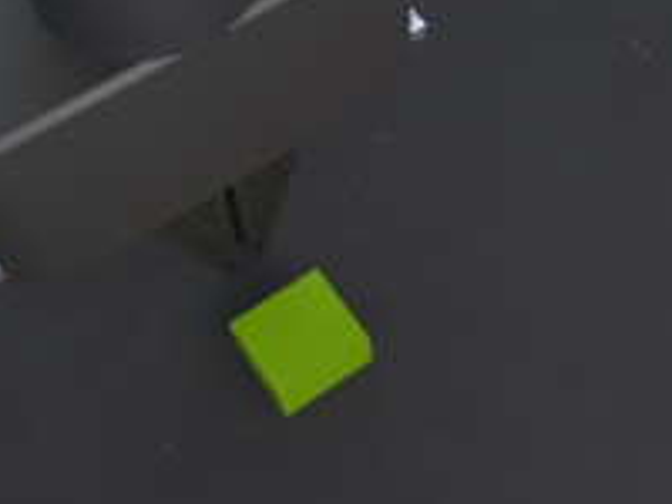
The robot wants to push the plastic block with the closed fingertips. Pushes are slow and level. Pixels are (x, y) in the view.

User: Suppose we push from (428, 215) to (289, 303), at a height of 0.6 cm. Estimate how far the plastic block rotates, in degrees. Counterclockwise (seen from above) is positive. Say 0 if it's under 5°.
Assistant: 38
